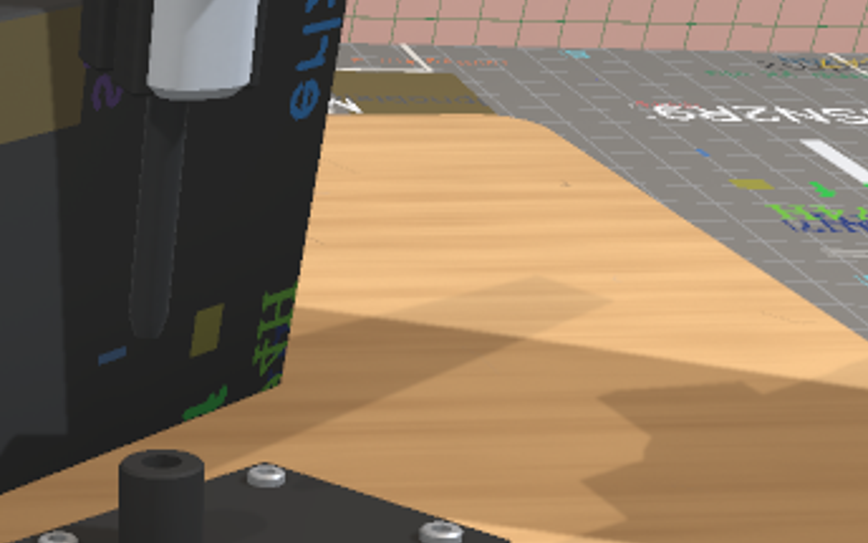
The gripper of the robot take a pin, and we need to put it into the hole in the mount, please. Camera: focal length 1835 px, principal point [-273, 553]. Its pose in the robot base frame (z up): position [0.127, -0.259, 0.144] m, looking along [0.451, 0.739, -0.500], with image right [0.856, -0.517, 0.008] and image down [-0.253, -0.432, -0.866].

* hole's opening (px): [161, 461]
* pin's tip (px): [146, 334]
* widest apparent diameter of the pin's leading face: 25 px
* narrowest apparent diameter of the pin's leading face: 9 px
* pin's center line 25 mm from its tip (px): [165, 120]
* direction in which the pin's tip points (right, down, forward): [0.02, 0.88, 0.48]
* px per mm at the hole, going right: 8.7
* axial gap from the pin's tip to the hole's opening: 15.4 mm
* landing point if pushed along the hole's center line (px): [145, 459]
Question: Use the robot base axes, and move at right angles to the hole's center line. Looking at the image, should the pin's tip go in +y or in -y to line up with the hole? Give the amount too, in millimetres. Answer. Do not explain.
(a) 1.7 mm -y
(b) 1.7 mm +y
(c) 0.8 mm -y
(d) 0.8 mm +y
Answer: a
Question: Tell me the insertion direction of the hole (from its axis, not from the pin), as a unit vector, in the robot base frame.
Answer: [0.00, -0.17, -0.99]
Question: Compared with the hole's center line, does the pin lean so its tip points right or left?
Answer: left
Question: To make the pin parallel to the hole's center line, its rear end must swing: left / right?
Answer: left
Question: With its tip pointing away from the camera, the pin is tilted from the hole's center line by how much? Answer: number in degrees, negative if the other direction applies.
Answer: 6
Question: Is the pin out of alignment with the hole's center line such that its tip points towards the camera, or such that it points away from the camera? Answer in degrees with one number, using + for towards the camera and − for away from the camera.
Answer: -6
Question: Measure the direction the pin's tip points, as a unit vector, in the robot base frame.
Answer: [0.01, -0.04, -1.00]
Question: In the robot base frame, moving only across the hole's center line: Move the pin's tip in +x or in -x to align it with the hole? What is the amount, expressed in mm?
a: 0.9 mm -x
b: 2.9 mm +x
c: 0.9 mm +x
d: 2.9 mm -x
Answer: c
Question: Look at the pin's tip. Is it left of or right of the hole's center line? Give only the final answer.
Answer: left
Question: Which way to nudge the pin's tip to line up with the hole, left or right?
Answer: right
